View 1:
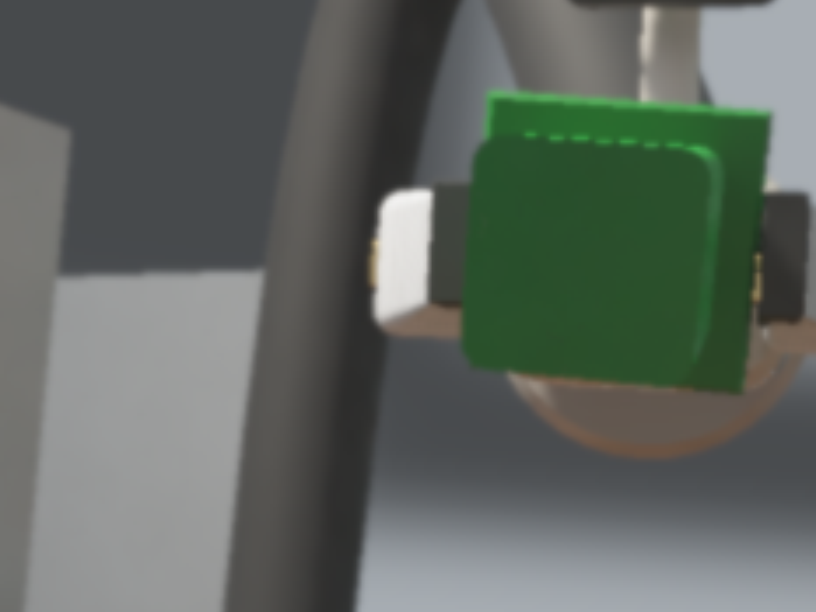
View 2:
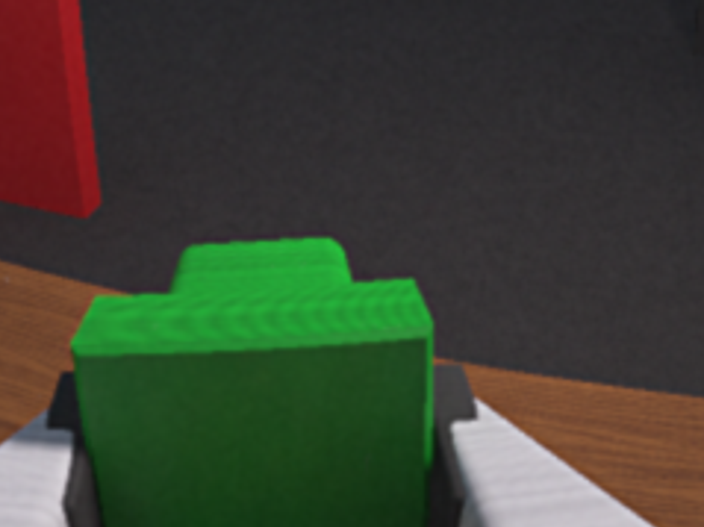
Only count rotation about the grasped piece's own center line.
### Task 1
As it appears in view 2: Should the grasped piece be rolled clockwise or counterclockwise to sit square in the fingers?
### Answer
Clockwise
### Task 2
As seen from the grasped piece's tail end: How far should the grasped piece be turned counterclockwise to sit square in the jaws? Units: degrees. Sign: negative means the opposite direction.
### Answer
-3
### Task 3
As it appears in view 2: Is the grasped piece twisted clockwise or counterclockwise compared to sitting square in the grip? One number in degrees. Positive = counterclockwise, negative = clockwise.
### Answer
3
